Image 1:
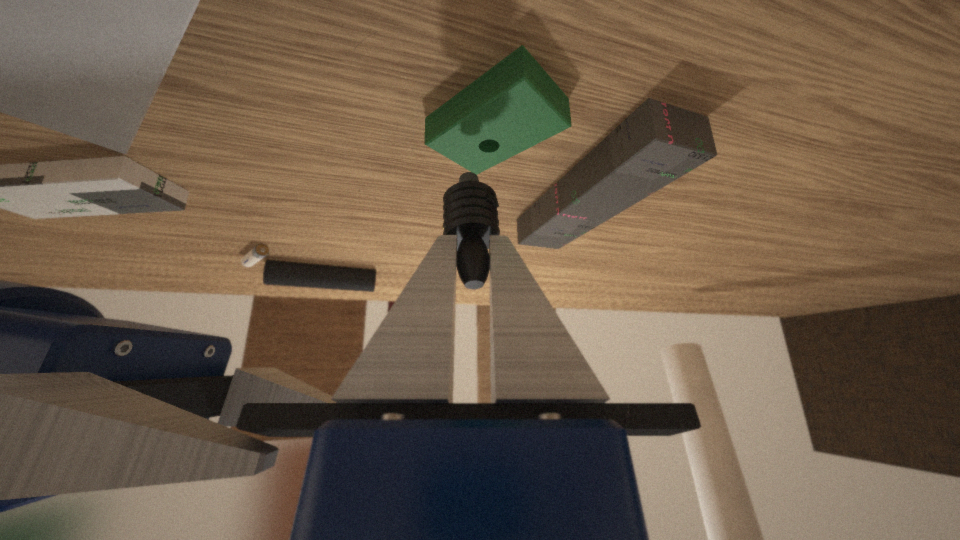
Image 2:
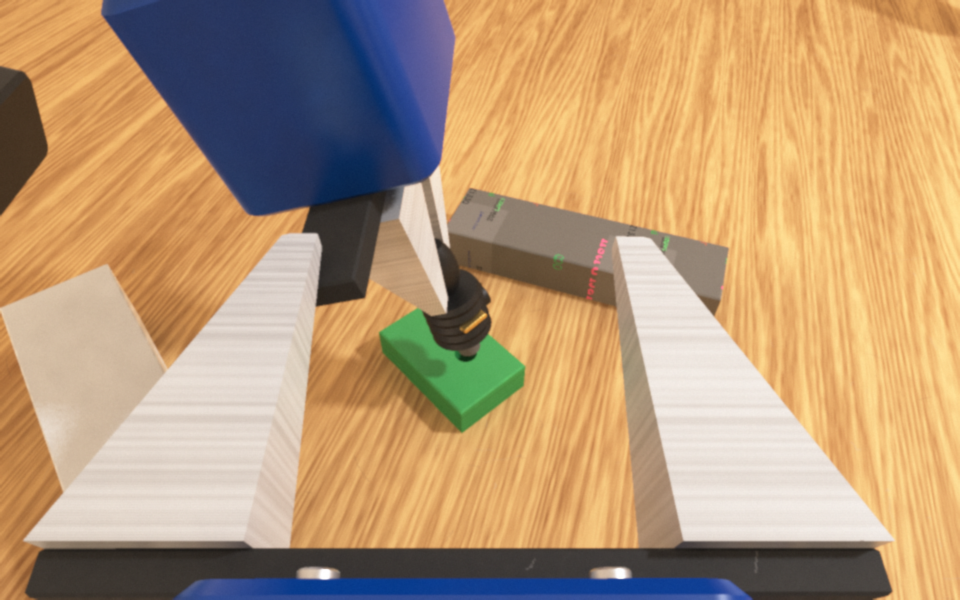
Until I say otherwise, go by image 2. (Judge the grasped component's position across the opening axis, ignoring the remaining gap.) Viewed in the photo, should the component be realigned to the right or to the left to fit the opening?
Left
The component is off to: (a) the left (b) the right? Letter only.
b
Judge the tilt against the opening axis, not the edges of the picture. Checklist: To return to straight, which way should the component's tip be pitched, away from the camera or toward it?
The tip should be pitched 3° away from the camera.
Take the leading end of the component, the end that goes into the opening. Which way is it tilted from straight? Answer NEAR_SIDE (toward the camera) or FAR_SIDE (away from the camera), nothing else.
NEAR_SIDE
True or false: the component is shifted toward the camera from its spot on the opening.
True
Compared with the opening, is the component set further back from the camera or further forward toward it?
Further forward
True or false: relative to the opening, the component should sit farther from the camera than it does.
True
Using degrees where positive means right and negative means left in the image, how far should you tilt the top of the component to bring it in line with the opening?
13°
